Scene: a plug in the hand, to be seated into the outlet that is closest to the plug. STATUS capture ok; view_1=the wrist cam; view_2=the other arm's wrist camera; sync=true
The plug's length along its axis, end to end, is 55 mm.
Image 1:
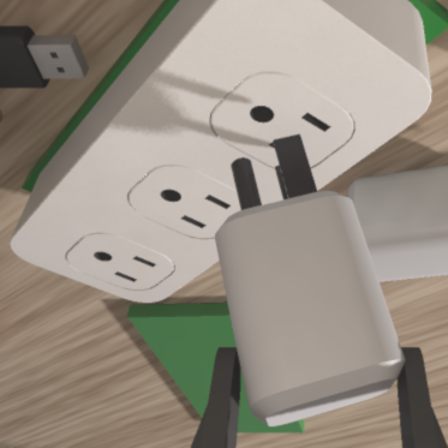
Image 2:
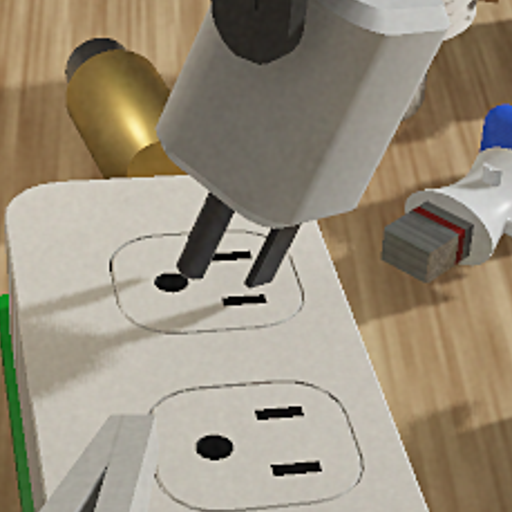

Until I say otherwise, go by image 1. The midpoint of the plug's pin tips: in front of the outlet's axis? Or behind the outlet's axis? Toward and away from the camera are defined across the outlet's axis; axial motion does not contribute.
Behind

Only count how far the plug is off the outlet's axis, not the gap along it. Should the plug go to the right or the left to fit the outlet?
It should go to the right.

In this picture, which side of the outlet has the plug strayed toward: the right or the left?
It has strayed toward the left.

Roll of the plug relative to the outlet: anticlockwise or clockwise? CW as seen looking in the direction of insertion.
Anticlockwise

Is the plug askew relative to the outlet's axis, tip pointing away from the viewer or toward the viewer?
Toward

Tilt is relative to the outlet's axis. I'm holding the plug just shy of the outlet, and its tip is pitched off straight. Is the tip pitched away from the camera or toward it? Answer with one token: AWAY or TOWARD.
TOWARD
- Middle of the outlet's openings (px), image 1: (282, 126)
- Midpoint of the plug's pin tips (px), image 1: (265, 156)
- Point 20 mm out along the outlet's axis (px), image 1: (274, 194)
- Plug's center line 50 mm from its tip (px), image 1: (323, 377)
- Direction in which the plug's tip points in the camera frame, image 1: [-0.26, -0.83, 0.49]
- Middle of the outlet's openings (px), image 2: (206, 279)
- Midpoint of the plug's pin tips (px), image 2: (210, 266)
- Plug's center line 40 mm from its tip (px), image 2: (313, 53)
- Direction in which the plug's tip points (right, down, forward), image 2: [-0.44, 0.77, 0.45]
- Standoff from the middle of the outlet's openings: 6.2 mm
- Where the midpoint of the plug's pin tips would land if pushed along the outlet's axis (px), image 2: (209, 298)
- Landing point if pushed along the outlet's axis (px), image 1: (267, 136)

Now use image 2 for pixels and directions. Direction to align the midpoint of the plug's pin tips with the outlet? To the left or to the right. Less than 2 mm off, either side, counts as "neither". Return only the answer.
neither

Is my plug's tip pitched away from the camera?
No.

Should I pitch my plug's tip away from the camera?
Yes.
